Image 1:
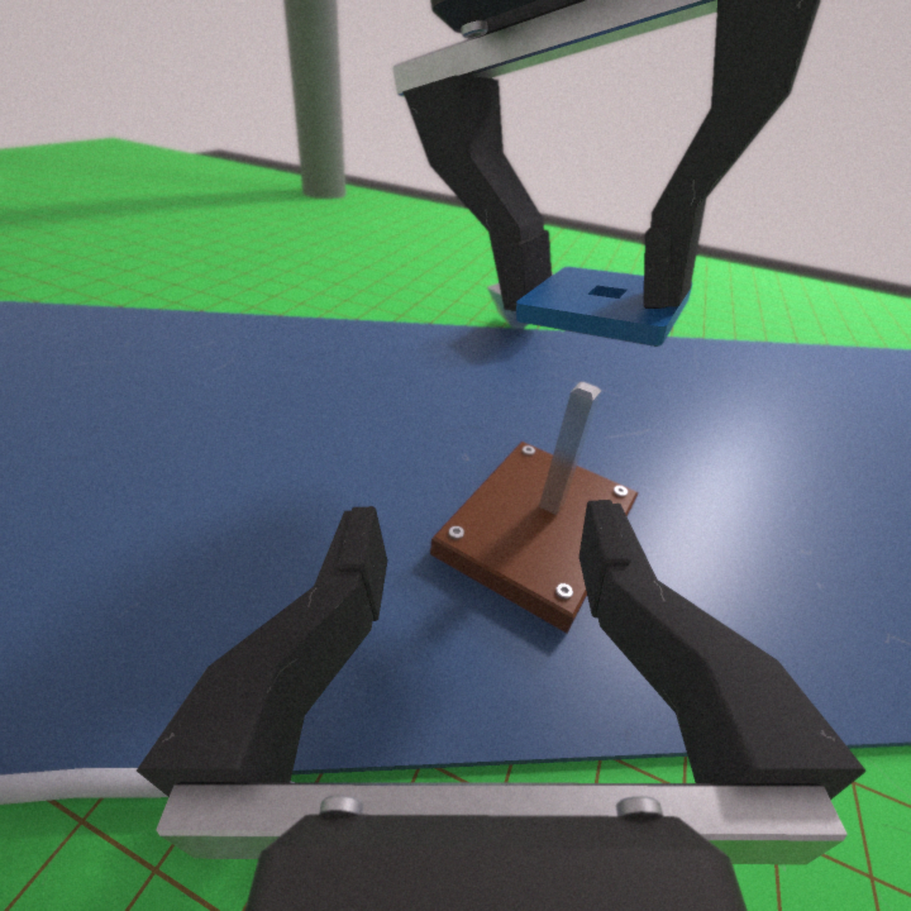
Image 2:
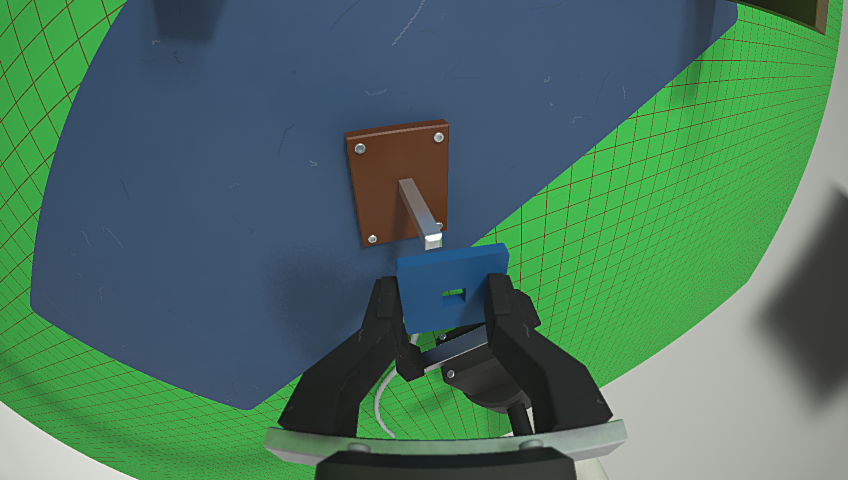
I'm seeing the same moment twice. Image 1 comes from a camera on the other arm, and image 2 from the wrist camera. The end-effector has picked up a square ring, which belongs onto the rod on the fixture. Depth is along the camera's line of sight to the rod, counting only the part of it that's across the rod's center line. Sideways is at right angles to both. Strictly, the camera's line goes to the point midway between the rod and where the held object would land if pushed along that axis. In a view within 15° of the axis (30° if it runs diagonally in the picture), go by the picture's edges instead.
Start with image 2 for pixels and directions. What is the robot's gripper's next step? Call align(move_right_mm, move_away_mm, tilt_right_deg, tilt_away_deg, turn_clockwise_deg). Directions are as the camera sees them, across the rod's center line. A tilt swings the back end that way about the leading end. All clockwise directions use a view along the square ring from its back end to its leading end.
align(1.4, -0.1, 7, 2, 2)
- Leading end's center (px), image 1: (604, 310)
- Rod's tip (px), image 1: (587, 387)
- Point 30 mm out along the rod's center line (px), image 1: (620, 278)
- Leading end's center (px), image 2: (451, 287)
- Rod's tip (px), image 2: (434, 244)
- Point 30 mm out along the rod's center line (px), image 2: (463, 303)
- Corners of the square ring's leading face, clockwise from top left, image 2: (394, 257), (505, 241), (495, 309), (405, 324)
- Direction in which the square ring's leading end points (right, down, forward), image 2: [-0.15, -0.64, 0.75]
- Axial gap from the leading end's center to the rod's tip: 21.9 mm
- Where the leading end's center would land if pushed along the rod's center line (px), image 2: (431, 245)
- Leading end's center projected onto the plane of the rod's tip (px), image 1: (582, 386)
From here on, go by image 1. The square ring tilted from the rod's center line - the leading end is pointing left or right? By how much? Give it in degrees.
Right, 8°
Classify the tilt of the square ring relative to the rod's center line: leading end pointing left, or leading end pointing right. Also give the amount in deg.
Right, 8°
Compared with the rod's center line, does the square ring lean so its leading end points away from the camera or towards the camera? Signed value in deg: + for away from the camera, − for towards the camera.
-1
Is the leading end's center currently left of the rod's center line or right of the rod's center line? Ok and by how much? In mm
Left, 1.3 mm
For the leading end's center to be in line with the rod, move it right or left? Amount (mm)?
Right, 1.3 mm
